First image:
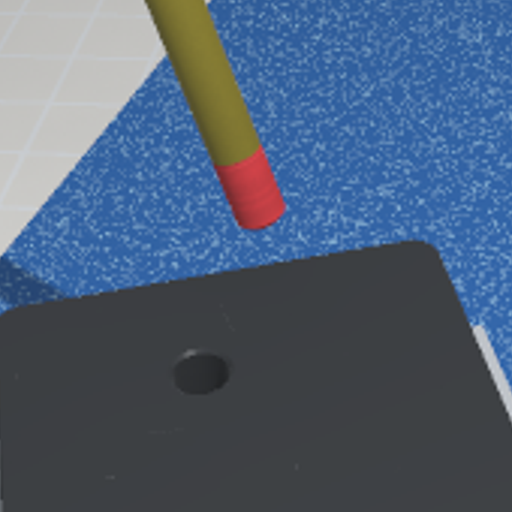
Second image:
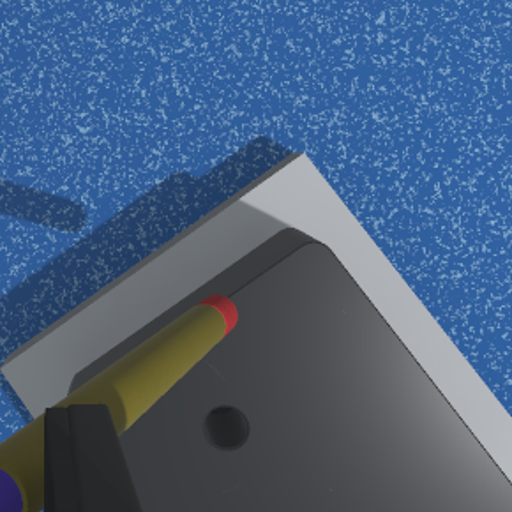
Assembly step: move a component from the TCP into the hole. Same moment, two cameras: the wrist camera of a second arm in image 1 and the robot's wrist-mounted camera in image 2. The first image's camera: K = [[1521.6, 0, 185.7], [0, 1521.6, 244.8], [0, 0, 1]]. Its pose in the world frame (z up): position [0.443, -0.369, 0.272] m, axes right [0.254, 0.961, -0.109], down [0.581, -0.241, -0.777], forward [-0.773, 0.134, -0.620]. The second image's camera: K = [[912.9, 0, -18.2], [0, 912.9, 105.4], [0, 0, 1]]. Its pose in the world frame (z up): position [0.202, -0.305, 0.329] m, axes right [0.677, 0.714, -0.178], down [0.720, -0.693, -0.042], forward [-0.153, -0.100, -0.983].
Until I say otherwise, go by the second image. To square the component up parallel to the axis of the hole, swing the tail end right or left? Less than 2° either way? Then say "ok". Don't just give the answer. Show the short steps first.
Leading end at (218, 313)
50 mm back along its center line: (159, 361)
If it were straight, that would be at (240, 365)
The difference has a component of 80.5 px left
At about 5.77 px/mm, that's 80.5 / 5.77 = 14.0 mm
Its tail end leans asin(14.0 / 50) = 16° that way, so its leading end points right
Final answer: right
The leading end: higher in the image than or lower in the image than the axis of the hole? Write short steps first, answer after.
Leading end at (218, 313), hole at (225, 427)
Gap along the axis ≈ 10.0 mm
Pushed straight in, it lands at (215, 305)
Its miss has a component of 121.7 px toward the top of the picture
Scale that way ≈ 4.23 px/mm
Offset = 121.7 / 4.23 = 28.8 mm
Final answer: higher
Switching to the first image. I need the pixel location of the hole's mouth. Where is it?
(200, 371)
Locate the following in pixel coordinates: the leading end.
(262, 218)
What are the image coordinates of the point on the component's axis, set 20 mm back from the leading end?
(223, 120)
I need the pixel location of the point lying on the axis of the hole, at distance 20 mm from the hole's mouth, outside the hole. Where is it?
(187, 277)
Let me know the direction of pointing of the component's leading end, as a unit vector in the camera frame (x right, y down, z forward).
[0.35, 0.80, 0.48]
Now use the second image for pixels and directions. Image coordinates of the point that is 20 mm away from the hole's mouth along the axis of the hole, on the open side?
(233, 456)
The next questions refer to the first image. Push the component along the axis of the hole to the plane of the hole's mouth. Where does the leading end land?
(267, 263)
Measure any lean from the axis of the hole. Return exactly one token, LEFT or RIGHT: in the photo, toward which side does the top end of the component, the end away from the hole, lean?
LEFT
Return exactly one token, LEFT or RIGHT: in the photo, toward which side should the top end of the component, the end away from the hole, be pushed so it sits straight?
RIGHT
